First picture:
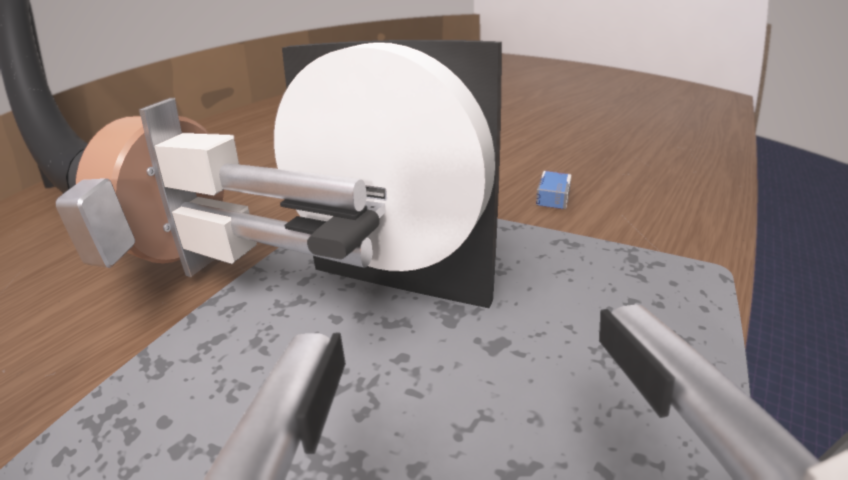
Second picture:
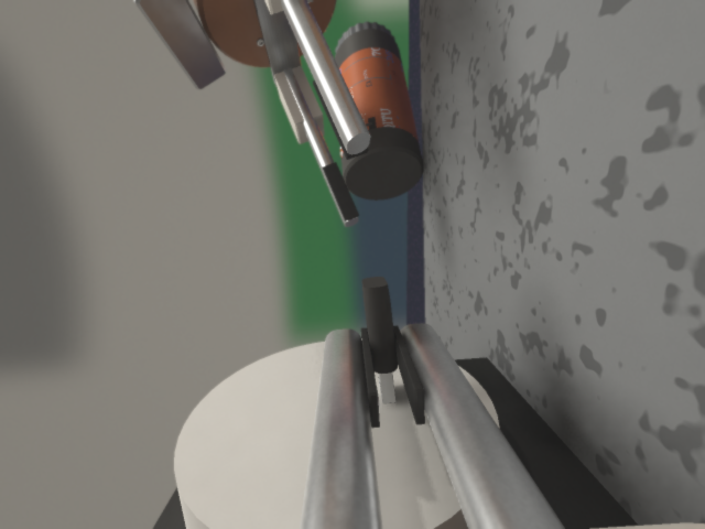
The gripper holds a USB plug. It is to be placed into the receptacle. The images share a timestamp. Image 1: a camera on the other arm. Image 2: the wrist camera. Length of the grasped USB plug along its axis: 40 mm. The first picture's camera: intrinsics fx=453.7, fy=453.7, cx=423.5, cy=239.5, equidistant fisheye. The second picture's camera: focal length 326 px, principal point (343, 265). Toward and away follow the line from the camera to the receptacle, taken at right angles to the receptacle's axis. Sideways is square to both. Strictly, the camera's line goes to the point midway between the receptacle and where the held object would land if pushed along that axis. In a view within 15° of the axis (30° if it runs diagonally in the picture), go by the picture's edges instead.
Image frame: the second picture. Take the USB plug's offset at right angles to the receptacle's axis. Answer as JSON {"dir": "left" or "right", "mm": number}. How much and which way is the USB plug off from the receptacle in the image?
{"dir": "right", "mm": 6}
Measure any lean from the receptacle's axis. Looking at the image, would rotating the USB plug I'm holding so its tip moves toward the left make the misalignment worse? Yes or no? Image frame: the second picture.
No
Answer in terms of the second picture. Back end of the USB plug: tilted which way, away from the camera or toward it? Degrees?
Away from the camera, 2°
